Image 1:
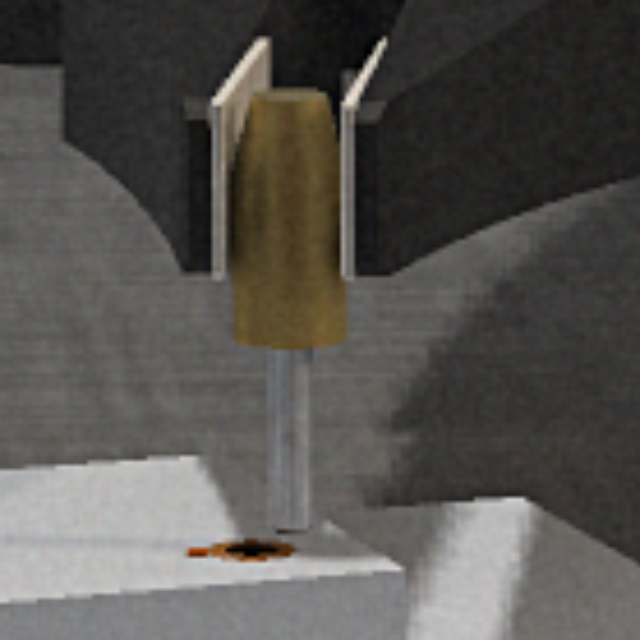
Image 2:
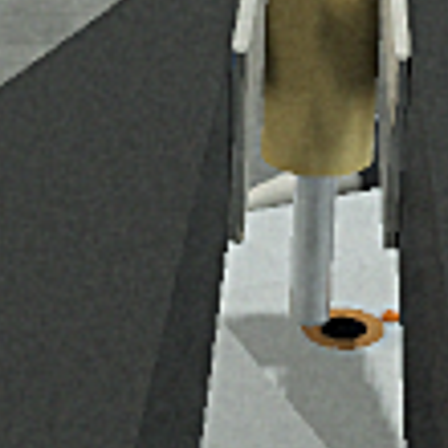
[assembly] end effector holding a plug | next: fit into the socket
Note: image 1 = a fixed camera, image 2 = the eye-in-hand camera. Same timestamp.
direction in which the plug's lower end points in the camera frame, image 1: [0.00, 0.98, 0.21]
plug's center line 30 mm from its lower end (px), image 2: (322, 34)
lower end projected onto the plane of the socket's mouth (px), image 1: (290, 548)
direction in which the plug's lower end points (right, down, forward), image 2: [-0.04, 0.97, 0.25]
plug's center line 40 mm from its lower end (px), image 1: (288, 97)

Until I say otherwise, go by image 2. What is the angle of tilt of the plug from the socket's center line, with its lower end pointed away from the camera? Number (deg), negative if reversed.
0
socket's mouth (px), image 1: (251, 550)
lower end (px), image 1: (290, 531)

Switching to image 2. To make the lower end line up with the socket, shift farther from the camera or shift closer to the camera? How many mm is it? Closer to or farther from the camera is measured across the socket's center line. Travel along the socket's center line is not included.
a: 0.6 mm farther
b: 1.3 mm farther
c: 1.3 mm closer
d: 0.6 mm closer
b

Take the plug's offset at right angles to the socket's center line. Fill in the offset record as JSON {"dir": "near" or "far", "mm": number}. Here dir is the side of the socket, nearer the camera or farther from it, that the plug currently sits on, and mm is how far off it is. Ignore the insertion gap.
{"dir": "near", "mm": 1.3}
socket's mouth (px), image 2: (343, 328)
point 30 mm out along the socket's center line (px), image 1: (252, 225)
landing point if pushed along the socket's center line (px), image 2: (308, 333)
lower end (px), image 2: (309, 319)
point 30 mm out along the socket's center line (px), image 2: (356, 46)
